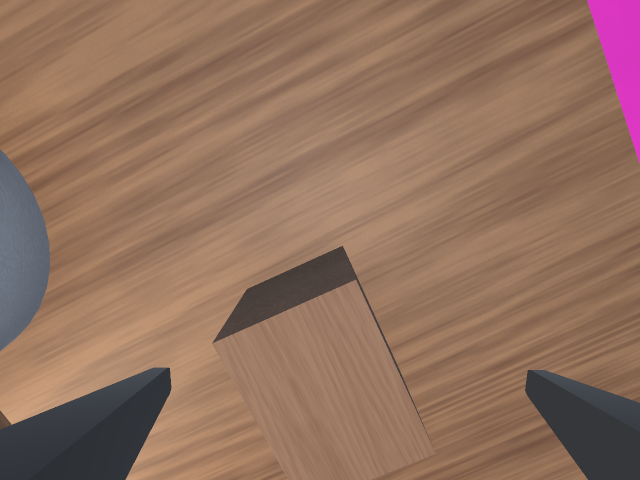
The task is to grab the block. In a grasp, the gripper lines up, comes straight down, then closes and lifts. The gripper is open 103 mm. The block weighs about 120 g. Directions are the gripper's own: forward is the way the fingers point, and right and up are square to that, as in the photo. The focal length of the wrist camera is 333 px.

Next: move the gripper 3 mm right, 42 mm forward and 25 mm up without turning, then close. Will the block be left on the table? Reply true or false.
true

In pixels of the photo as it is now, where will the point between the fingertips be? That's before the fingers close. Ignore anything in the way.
(348, 261)

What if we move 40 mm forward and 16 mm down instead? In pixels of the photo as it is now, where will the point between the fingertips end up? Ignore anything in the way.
(339, 357)

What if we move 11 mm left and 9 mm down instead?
(311, 405)
